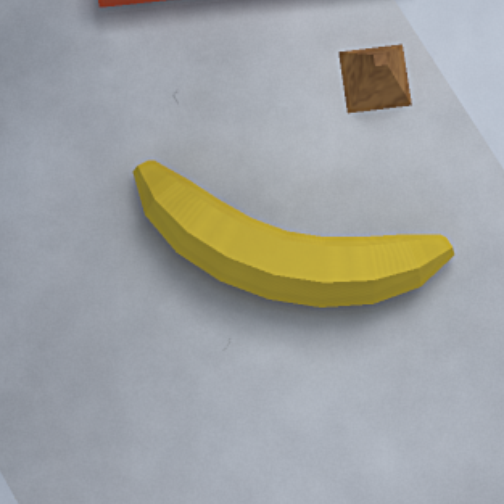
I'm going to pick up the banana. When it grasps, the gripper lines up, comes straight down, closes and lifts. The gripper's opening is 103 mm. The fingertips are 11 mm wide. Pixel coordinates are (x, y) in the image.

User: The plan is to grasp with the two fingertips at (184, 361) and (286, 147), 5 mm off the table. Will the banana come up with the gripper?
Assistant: Yes
